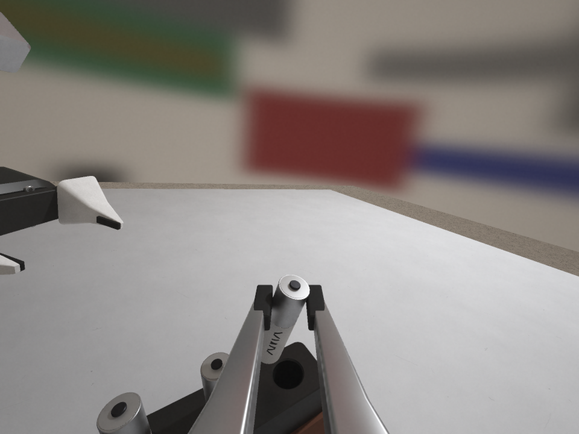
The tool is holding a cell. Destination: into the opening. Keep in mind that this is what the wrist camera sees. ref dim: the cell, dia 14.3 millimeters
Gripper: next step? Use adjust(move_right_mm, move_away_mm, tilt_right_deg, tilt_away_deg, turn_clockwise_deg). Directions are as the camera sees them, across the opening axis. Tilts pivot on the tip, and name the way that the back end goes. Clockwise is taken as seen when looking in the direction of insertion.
adjust(10.7, 0.5, -15, 11, 0)

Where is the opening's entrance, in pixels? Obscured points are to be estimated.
(287, 372)

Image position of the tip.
(267, 350)

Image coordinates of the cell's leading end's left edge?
(254, 349)

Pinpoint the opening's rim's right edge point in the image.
(302, 372)

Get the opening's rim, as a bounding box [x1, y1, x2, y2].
[272, 359, 302, 387]

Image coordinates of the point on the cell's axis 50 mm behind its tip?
(294, 286)

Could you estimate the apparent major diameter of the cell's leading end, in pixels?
27 px

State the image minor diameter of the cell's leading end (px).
25 px

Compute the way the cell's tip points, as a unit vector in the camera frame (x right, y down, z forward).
[-0.28, 0.83, 0.49]

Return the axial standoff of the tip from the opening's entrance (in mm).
18.3 mm

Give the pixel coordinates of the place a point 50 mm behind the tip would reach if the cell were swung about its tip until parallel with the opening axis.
(264, 270)

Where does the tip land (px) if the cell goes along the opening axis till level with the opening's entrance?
(268, 374)
